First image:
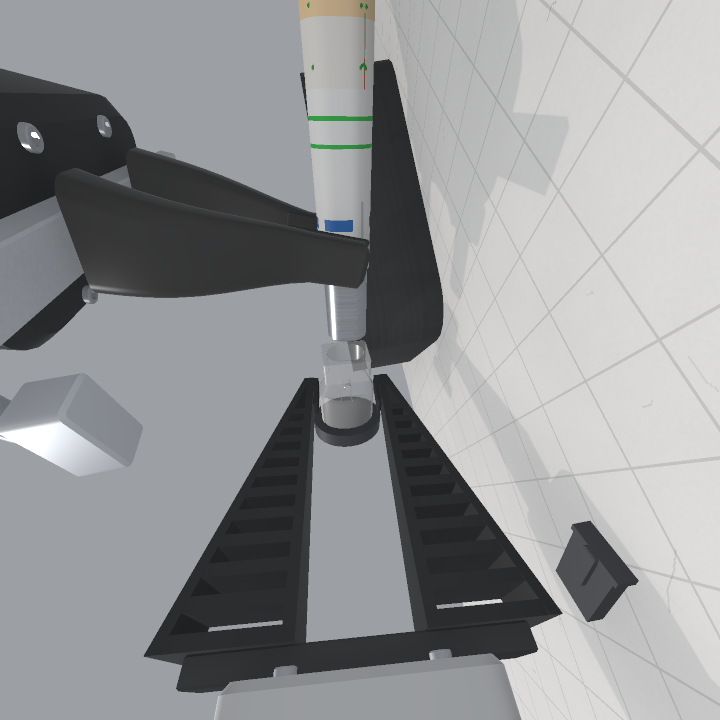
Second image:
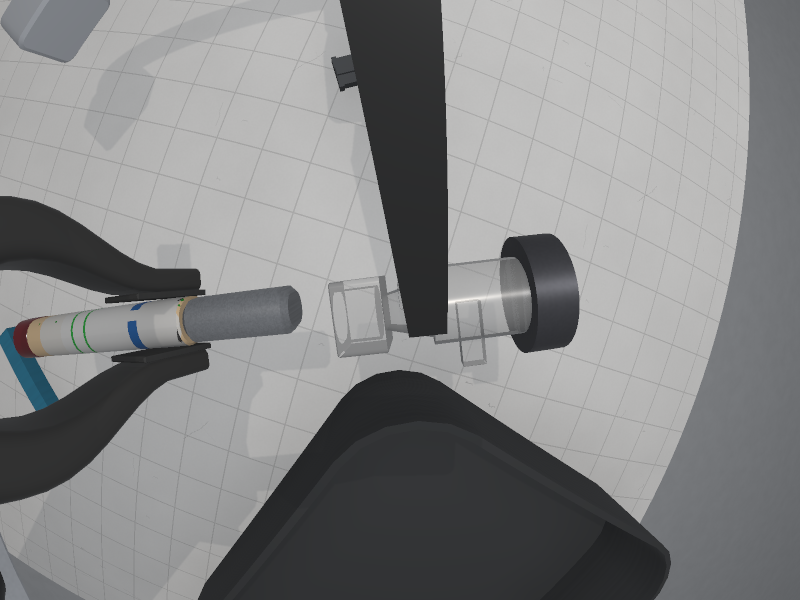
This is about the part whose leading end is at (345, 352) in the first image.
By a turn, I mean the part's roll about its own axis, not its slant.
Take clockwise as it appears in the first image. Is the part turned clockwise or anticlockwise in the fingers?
anticlockwise
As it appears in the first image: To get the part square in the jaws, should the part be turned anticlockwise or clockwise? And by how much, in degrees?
5° clockwise
